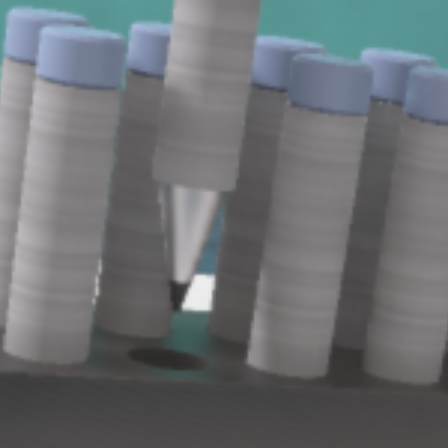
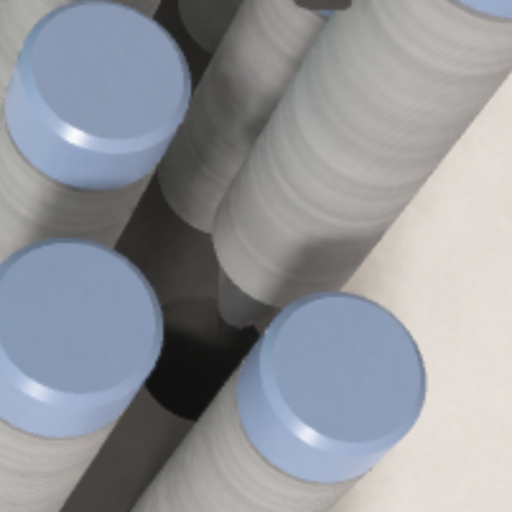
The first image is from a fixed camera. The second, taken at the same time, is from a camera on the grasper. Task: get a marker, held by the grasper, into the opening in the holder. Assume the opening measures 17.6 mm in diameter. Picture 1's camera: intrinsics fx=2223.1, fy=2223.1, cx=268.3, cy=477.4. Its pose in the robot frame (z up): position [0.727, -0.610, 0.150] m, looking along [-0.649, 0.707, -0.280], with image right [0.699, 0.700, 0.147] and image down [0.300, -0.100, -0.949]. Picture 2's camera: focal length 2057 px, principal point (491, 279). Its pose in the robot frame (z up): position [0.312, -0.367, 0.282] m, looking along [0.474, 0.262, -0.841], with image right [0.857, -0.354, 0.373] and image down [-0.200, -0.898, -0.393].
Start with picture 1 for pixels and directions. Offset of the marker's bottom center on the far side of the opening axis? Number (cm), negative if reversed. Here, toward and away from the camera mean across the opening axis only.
0.00
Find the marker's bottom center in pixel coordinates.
(176, 311)
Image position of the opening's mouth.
(168, 359)
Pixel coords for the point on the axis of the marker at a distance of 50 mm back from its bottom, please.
(208, 70)
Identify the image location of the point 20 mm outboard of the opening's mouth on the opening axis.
(181, 265)
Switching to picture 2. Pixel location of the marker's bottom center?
(224, 328)
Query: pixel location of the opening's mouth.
(202, 358)
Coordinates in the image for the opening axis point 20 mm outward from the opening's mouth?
(244, 299)
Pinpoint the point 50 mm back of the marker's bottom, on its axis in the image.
(347, 149)
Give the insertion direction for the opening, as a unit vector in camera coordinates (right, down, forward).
[-0.37, 0.39, 0.84]
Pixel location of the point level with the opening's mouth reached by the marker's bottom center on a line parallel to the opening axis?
(203, 358)
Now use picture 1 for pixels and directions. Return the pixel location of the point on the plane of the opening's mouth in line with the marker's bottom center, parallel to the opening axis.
(169, 359)
